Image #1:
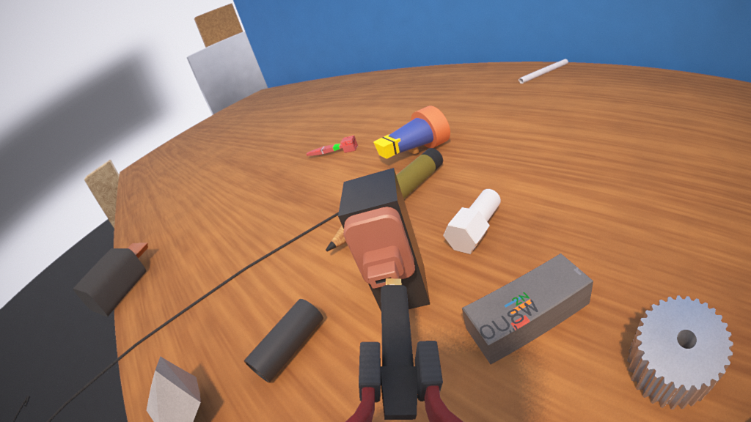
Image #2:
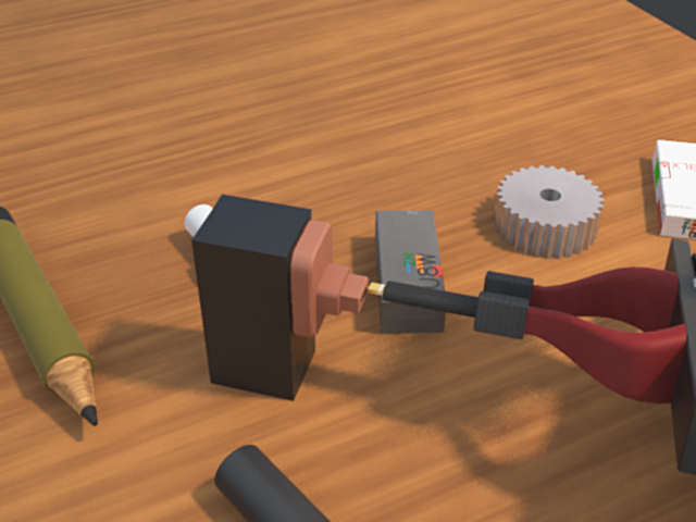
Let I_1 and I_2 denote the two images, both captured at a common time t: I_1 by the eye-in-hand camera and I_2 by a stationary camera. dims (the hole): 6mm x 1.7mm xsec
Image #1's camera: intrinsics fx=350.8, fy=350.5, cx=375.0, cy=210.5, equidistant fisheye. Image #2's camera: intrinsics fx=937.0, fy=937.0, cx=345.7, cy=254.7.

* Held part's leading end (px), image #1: [393, 279]
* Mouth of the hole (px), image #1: [383, 280]
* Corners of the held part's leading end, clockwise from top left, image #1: [385, 278], [400, 278], [400, 281], [385, 280]
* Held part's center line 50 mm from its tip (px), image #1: [399, 402]
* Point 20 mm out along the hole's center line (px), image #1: [384, 321]
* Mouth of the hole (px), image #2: [363, 295]
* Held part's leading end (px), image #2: [369, 287]
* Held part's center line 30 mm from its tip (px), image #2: [465, 305]
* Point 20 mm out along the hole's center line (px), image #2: [427, 307]
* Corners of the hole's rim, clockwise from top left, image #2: [366, 286], [366, 290], [361, 303], [361, 299]
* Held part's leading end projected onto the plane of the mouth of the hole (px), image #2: [366, 287]
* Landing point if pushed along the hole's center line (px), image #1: [393, 278]
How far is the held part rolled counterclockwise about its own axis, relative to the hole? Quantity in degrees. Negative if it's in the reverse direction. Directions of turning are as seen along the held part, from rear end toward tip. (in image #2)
-19
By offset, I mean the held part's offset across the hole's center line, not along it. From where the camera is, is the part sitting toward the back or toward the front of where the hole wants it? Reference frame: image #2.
back
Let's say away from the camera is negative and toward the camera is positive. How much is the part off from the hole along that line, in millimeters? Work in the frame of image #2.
-2.7 mm
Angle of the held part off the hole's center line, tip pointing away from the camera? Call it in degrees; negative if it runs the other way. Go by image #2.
0
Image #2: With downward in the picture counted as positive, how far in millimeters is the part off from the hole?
-2.6 mm
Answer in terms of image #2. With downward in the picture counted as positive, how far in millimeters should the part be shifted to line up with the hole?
+2.6 mm
